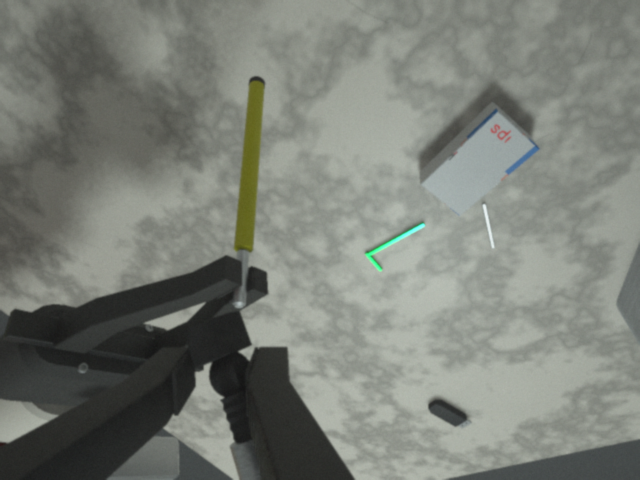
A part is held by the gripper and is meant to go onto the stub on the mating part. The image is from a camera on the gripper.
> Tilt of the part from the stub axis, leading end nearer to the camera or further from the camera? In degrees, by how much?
10° nearer
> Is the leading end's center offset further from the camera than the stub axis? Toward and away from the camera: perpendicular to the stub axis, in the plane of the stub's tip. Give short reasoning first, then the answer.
Leading end at (212, 321), stub at (238, 306)
Gap along the axis ≈ 22.9 mm
Pushed straight on, it lands at (220, 250)
Its miss has a component of 53.5 px nearer to the camera
Scale that way ≈ 0.98 px/mm
Offset = 53.5 / 0.98 = 54.6 mm
So: No
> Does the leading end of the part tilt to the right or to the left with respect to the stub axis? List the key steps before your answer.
Leading end at (212, 321)
20 mm back along its center line: (235, 388)
If it were straight, that would be at (204, 394)
The difference has a component of 30.8 px to the right
At about 3.73 px/mm, that's 30.8 / 3.73 = 8.3 mm
Its rear end leans asin(8.3 / 20) = 25° that way, so its leading end points to the left
So: Left
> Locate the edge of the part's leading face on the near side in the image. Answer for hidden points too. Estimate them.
(213, 317)
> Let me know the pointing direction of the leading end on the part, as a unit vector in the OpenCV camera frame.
[-0.38, -0.90, 0.20]
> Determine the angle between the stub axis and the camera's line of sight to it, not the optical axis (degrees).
72
